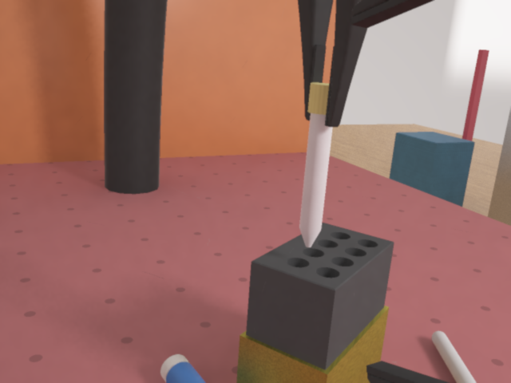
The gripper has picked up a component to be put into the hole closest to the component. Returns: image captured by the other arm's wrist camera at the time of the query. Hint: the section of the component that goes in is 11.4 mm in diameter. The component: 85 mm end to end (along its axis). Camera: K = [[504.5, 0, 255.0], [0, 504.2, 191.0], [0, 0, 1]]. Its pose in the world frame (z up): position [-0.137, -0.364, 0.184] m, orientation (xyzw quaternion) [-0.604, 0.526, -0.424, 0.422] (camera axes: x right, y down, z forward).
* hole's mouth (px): (297, 262)
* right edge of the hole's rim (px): (309, 263)
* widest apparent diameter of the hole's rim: 23 px
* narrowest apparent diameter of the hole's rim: 9 px
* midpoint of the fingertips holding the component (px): (321, 123)
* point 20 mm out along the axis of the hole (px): (301, 227)
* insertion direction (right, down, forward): [-0.07, 0.96, 0.28]
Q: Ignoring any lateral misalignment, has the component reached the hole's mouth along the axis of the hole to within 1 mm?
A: no
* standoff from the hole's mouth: 0.97 cm
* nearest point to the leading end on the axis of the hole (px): (299, 245)
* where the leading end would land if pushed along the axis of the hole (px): (306, 263)
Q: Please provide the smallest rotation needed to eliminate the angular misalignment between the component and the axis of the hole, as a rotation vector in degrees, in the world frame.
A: [0, 0, 0]
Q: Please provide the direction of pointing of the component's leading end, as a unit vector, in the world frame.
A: [0.00, 0.00, -1.00]
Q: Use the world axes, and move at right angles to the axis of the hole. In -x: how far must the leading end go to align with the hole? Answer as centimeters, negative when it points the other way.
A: +0.02
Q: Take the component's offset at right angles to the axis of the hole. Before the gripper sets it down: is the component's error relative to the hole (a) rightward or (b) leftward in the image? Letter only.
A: a
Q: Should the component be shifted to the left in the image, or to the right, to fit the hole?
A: It should be shifted to the left.
